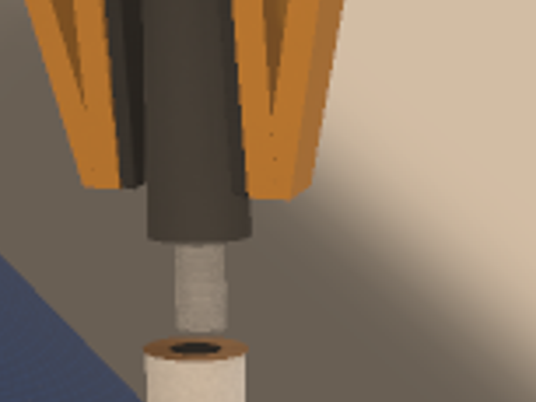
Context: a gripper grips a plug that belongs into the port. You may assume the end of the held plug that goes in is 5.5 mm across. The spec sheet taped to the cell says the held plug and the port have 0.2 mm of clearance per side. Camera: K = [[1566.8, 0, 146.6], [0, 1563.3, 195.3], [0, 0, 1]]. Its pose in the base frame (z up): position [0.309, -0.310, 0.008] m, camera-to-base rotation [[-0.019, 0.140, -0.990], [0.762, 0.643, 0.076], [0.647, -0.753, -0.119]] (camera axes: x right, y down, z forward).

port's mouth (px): [195, 348]
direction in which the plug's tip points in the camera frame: [0.02, 0.99, 0.10]
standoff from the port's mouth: 1.4 mm
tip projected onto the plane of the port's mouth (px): [201, 346]
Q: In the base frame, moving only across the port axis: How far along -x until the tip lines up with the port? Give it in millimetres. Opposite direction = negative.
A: -1.0
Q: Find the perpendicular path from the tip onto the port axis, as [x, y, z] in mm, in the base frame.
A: [1.0, -0.5, -0.4]
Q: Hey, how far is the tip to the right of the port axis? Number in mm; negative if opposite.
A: 0.6
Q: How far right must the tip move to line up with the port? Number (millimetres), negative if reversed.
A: -0.6
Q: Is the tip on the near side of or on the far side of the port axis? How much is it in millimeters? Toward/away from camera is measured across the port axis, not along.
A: far side, 1.0 mm
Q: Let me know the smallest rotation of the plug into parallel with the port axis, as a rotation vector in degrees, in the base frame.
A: [-1, 2, 1]
